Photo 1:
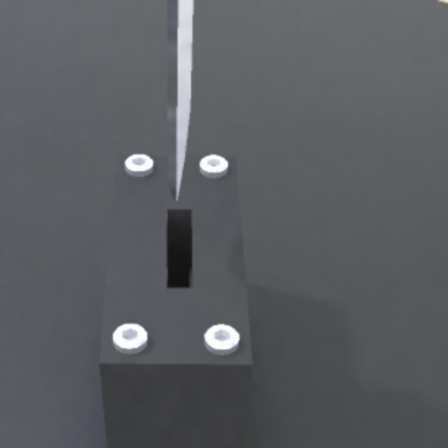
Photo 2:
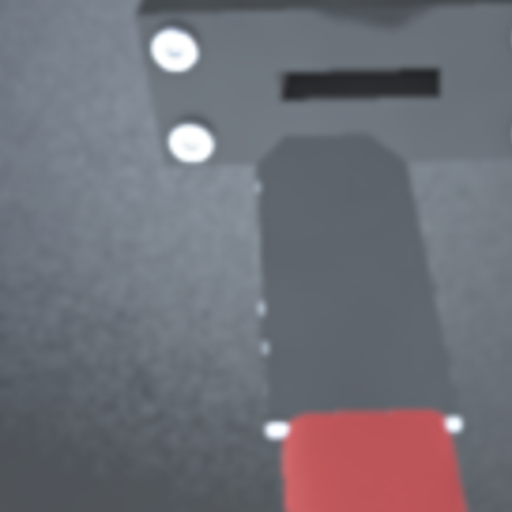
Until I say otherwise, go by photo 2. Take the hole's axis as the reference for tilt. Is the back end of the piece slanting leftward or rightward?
It slants rightward.
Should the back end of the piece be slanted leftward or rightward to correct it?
It should be slanted leftward.
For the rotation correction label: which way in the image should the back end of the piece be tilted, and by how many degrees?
Left, 9°
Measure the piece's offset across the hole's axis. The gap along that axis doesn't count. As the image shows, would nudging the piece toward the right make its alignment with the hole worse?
No
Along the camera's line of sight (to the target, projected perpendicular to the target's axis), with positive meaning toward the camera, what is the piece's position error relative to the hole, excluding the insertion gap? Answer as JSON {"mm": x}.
{"mm": -1.0}
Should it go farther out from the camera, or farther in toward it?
Farther in toward the camera, 1.0 mm.
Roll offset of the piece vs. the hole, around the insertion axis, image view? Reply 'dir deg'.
cw 7
